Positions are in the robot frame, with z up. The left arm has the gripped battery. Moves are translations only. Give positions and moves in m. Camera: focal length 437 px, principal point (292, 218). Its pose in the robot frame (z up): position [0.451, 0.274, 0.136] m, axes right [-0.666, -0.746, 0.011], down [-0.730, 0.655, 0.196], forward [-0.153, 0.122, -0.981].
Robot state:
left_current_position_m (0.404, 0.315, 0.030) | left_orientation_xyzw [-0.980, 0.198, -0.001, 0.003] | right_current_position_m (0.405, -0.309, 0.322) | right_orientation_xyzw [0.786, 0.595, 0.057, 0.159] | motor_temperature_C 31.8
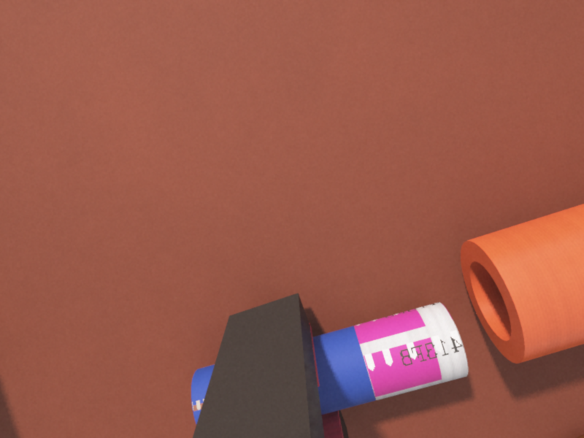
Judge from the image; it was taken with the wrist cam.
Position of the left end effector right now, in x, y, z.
(0.404, 0.315, 0.030)
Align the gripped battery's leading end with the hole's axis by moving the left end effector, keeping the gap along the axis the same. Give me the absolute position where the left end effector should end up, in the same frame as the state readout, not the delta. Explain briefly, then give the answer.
Now at (0.404, 0.315, 0.030)
Move by (0.009, -0.004, 0.005)
x: 0.404 + 0.009 = 0.413
y: 0.315 - 0.004 = 0.311
z: 0.030 + 0.005 = 0.035
Answer: (0.413, 0.311, 0.035)
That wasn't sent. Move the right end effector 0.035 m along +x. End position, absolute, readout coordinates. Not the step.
(0.440, -0.309, 0.322)
